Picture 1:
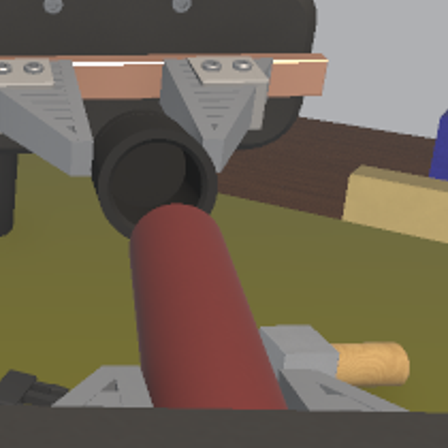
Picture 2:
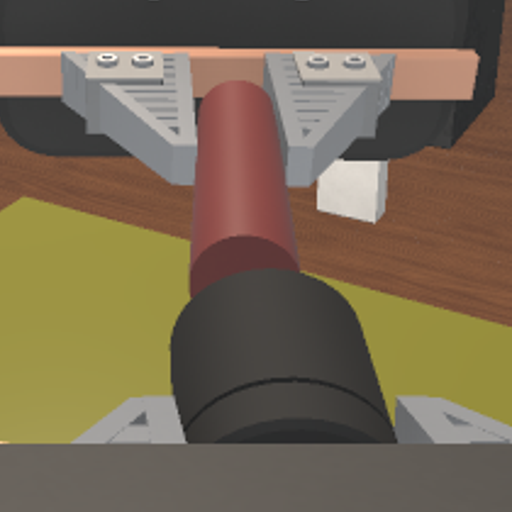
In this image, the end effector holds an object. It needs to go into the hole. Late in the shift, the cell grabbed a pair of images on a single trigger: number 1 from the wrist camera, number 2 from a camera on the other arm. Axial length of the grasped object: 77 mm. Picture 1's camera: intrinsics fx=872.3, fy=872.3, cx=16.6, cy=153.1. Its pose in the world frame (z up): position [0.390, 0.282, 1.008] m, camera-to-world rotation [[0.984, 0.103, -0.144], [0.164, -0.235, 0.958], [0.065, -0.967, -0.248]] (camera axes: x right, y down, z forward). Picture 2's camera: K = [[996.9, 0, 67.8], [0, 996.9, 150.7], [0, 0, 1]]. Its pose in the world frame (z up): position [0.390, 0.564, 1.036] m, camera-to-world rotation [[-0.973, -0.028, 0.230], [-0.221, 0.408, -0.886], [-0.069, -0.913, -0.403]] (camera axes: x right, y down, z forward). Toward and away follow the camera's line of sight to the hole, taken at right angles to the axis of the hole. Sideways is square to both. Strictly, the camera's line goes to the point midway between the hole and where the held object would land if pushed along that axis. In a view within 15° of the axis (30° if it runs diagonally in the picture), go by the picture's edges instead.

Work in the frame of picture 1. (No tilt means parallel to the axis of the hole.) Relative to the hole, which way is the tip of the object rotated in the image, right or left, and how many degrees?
Right, 7 degrees

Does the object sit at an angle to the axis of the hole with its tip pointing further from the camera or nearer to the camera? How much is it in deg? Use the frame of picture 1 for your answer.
3 deg nearer

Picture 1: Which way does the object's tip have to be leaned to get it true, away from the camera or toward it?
Away

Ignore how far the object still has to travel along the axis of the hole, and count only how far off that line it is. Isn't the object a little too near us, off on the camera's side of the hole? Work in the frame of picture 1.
No

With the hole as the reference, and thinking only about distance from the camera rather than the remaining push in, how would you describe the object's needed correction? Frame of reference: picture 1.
Closer to the camera

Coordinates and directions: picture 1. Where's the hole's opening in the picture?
(157, 187)

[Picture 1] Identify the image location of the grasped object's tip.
(176, 248)

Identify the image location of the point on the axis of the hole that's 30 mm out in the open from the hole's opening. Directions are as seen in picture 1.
(184, 228)

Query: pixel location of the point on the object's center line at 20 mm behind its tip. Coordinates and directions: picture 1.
(188, 298)

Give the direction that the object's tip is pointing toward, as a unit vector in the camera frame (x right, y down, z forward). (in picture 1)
[0.08, -0.29, 0.95]

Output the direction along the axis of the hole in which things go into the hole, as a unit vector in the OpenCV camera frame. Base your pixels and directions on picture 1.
[0.01, -0.19, 0.98]

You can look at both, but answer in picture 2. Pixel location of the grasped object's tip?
(244, 285)

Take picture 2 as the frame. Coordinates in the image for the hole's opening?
(265, 348)

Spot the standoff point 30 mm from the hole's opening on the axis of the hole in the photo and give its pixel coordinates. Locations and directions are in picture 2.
(244, 225)

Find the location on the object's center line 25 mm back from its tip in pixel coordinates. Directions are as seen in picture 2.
(241, 215)

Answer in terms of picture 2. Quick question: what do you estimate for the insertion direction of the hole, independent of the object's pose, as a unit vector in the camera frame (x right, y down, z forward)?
[-0.07, 0.46, -0.89]

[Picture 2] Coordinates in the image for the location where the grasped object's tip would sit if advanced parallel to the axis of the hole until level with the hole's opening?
(260, 383)

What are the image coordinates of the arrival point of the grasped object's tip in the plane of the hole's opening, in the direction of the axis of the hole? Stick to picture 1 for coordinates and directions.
(157, 215)
